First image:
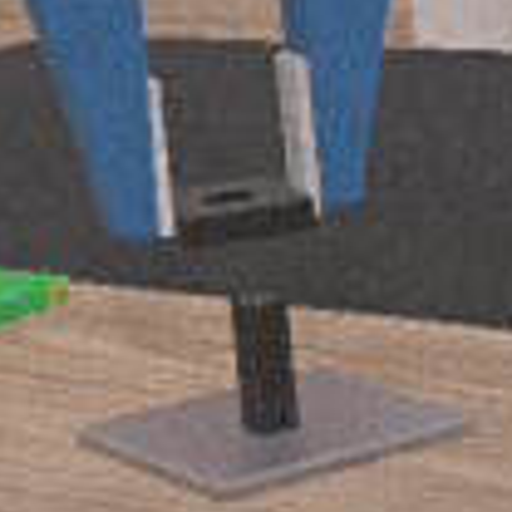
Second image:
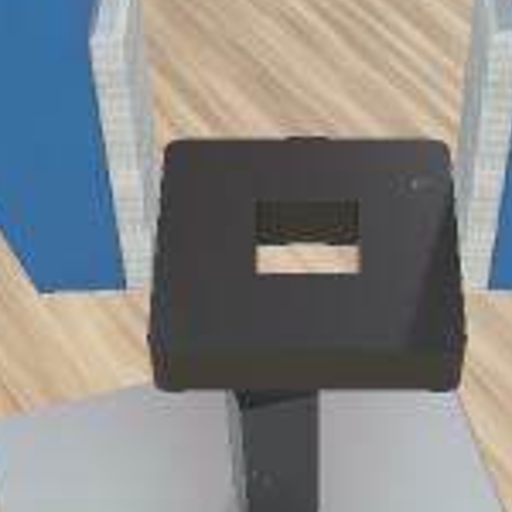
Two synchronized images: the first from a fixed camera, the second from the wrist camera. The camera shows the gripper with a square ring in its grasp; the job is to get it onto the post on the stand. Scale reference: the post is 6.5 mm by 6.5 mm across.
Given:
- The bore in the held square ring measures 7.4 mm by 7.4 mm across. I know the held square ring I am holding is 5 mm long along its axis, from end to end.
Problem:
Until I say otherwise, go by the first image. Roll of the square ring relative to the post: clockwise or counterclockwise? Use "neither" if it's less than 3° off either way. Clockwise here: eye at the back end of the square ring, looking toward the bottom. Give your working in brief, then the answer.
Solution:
Across its bottom, its midline runs from (165, 238) to (297, 217)
Matched to the post, that would run from (172, 241) to (289, 214)
So it's rolled about 15° clockwise
So: clockwise
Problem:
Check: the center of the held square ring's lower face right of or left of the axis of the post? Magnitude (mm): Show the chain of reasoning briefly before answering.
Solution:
Bottom at (231, 227), post at (258, 299)
Gap along the axis ≈ 11.9 mm
Pushed straight on, it lands at (238, 301)
Its miss has a component of 19.8 px left
Scale that way ≈ 6.38 px/mm
Offset = 19.8 / 6.38 = 3.1 mm
So: left, 3.1 mm
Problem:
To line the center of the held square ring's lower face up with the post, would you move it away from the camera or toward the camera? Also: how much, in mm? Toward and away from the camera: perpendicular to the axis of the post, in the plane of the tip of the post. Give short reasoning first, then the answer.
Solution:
The first image: bottom at (231, 227), post at (258, 299)
The second image: bottom at (307, 280), post at (269, 372)
Let g be the gap along the axis, d the offset away from the first image's camera, and s the offset to the right in the first image
s ≈ -3.1 mm
In the first image it looks 11.5 mm out along the axis: 0.97 g + 0.24 d = 11.5
In the second image it looks 6.9 mm out along the axis: 0.62 g - 0.74 d + 0.25 s = 6.9
Solving: g = 11.9 mm, d = -0.4 mm
So: away, 0.4 mm
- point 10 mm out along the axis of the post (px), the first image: (252, 237)
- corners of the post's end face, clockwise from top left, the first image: (229, 300), (264, 291), (287, 298), (251, 307)
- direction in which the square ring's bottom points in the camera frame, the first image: [0.10, 0.99, 0.10]
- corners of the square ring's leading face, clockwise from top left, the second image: (169, 183), (444, 183), (461, 394), (152, 394)
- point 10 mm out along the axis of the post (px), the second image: (266, 291)
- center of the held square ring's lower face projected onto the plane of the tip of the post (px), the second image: (307, 377)
